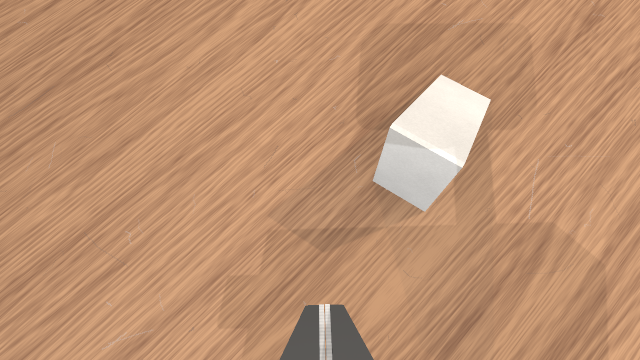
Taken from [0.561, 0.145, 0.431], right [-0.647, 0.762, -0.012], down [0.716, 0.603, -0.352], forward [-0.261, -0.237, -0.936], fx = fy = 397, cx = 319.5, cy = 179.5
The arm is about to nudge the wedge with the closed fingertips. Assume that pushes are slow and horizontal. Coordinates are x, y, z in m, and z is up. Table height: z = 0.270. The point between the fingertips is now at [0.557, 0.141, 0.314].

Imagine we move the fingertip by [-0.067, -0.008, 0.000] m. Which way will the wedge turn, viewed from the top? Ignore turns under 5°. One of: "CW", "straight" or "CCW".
straight
